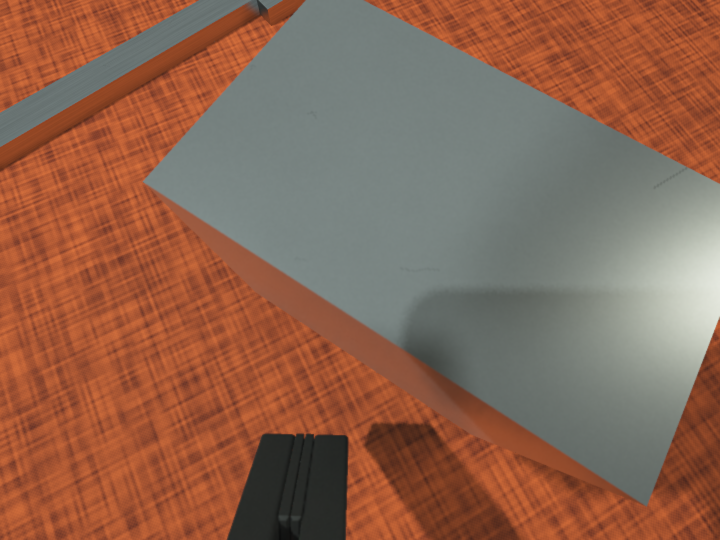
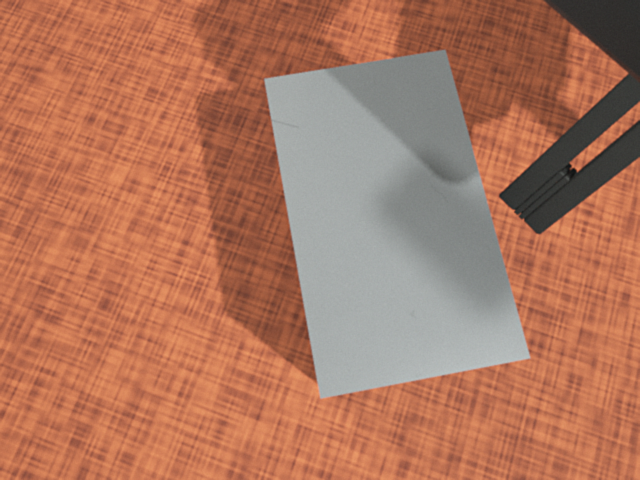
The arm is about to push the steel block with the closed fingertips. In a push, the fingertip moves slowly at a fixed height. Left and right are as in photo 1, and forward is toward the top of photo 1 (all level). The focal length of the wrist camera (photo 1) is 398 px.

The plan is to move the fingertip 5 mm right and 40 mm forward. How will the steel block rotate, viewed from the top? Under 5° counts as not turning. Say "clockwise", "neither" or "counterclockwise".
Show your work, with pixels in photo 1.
The push goes from (305, 449) to (331, 278).
In photo 1, it goes mostly up.
The center of mass is at (416, 264). Projected to the push's height, it's at (419, 259).
The push's line passes left of the center of mass.
Pushing up, left of the center of mass, turns it clockwise.
Answer: clockwise
